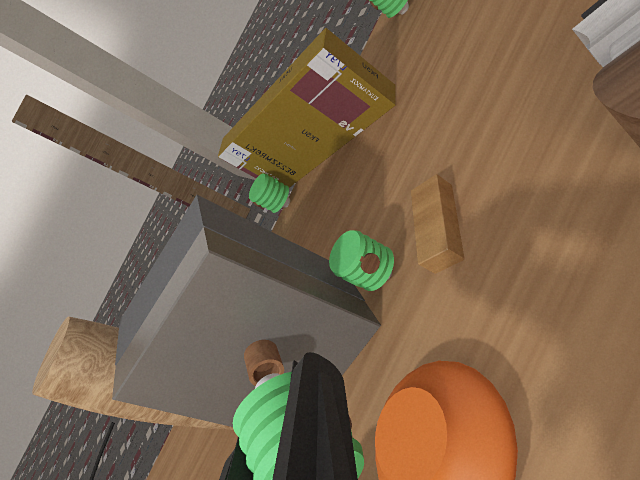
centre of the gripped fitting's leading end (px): (269, 384)
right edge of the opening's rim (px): (279, 369)
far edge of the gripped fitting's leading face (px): (271, 392)
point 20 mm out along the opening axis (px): (276, 407)
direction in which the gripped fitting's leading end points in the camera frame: [-0.45, -0.51, 0.73]
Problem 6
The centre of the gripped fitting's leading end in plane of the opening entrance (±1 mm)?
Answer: no
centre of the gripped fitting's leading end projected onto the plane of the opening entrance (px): (236, 271)
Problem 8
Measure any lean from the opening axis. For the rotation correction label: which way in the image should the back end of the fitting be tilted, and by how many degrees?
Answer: Left, 8°
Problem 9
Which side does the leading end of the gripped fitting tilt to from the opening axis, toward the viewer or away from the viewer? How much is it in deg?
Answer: toward, 8°
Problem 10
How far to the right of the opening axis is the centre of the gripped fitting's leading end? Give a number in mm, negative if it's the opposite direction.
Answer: -0.2
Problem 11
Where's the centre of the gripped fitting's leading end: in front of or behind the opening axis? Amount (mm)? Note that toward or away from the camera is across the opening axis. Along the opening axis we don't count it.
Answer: in front, 56.1 mm
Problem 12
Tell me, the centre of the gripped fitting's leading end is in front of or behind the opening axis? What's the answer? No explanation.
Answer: in front
